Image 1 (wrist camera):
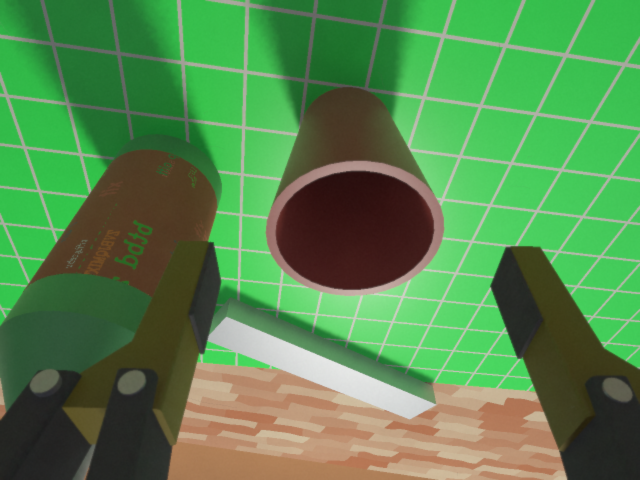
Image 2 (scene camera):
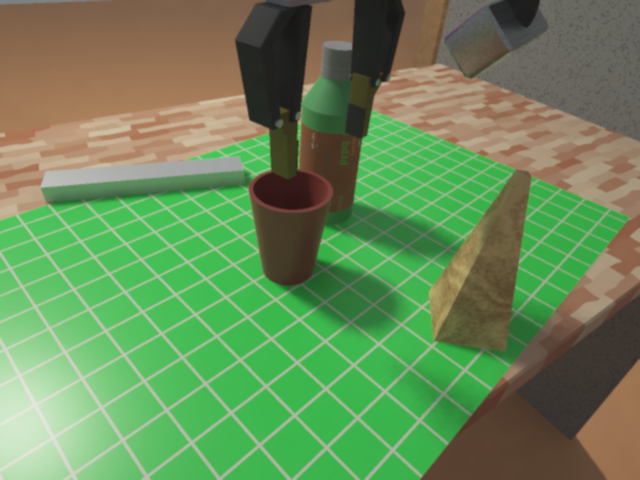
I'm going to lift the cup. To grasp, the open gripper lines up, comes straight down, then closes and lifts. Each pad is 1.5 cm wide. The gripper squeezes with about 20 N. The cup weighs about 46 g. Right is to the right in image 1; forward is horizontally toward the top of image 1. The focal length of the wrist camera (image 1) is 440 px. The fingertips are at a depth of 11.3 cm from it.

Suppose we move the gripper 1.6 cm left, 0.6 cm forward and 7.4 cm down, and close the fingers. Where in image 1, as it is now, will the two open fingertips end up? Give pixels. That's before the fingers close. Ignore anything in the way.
[209, 111] and [401, 114]

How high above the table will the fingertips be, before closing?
4.5 cm

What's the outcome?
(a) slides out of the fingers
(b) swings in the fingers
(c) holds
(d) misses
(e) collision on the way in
e
